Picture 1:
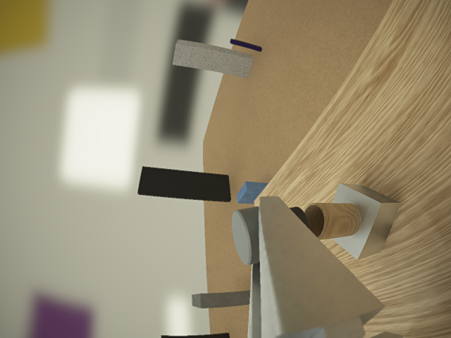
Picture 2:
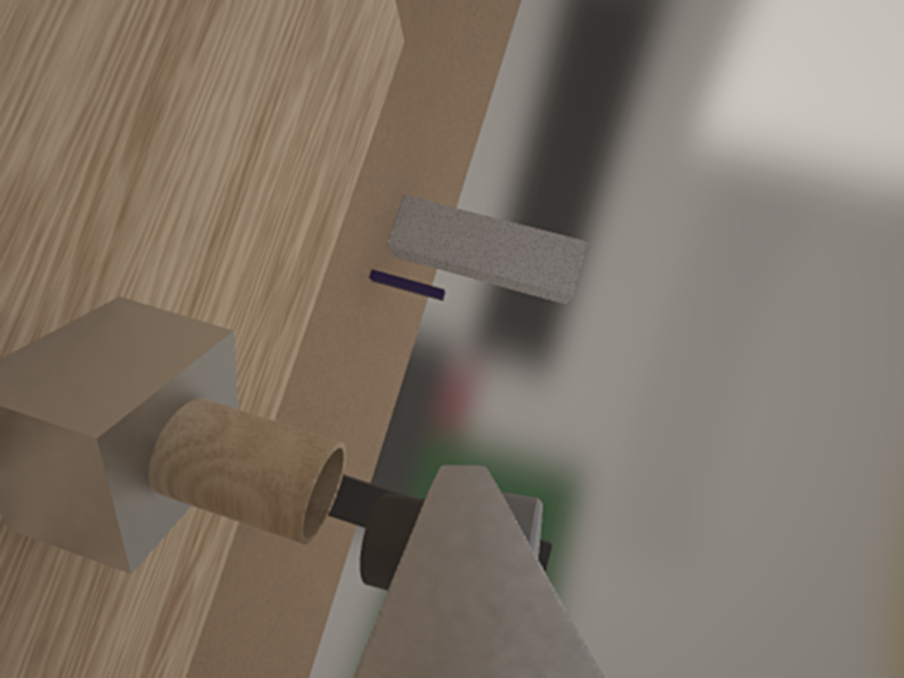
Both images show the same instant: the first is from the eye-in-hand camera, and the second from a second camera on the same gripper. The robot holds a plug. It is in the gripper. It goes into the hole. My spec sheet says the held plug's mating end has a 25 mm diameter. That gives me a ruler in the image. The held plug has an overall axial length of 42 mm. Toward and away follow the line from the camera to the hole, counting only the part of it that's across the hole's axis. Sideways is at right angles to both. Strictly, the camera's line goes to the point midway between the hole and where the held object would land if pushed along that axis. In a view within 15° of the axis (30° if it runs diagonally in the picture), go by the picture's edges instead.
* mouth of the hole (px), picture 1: (312, 221)
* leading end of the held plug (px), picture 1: (298, 223)
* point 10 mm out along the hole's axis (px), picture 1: (302, 222)
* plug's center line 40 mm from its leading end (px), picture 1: (243, 237)
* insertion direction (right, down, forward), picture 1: [0.96, 0.10, 0.26]
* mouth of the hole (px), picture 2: (324, 492)
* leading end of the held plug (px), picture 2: (378, 538)
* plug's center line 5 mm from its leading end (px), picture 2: (395, 541)
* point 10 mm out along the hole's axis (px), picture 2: (357, 502)
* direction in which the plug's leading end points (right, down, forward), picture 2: [-0.96, -0.10, 0.25]
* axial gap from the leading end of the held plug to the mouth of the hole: 19.0 mm
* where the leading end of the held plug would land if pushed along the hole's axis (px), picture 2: (313, 516)
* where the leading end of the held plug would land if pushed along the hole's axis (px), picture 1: (318, 222)

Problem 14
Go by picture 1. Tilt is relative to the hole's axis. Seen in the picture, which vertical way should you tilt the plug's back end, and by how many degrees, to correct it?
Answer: Up, 11.9°

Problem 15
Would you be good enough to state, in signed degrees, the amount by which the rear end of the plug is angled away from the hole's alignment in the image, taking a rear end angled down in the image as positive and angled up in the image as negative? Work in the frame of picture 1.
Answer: +11.9°

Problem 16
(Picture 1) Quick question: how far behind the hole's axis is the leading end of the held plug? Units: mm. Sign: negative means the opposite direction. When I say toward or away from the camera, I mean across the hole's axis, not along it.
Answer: -7.2

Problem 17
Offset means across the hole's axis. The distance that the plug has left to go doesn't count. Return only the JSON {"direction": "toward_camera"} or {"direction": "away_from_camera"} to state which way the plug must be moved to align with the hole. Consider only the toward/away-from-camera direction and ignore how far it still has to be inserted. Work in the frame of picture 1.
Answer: {"direction": "away_from_camera"}

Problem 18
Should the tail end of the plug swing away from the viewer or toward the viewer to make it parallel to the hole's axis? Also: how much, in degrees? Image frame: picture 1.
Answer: toward, 4.9°

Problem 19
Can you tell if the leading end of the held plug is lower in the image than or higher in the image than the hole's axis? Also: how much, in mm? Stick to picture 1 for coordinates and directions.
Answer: lower, 0.9 mm
